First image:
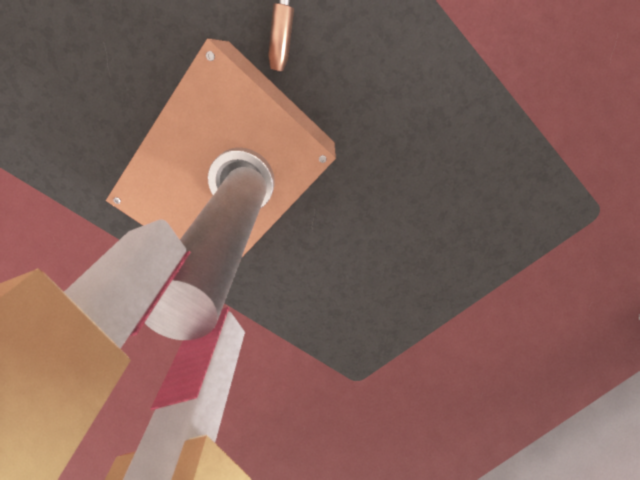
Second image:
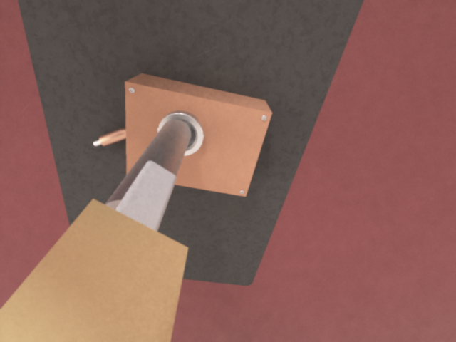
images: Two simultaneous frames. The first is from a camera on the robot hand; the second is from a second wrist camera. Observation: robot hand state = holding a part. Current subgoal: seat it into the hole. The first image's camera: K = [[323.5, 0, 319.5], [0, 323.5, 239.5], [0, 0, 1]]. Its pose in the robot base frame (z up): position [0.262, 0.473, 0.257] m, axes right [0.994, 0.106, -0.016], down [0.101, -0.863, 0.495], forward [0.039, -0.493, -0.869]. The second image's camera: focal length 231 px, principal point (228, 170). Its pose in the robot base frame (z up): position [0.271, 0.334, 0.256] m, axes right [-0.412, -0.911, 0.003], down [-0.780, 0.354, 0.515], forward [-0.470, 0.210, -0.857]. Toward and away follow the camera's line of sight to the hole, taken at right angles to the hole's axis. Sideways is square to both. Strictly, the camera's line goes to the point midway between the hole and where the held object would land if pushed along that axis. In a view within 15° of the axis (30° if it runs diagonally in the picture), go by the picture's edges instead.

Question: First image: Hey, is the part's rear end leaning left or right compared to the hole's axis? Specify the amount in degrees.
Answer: Right, 1 deg
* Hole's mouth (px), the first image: (240, 183)
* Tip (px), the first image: (246, 187)
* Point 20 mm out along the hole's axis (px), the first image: (231, 196)
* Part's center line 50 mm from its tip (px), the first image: (224, 226)
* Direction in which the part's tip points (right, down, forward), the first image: [0.00, -0.50, 0.87]
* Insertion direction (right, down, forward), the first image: [0.02, -0.49, 0.87]
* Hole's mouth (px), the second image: (180, 135)
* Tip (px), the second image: (176, 133)
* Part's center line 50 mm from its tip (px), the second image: (161, 161)
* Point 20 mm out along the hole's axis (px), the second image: (176, 145)
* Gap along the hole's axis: 4.8 mm
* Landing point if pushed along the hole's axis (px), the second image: (177, 131)
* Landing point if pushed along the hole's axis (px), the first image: (247, 184)
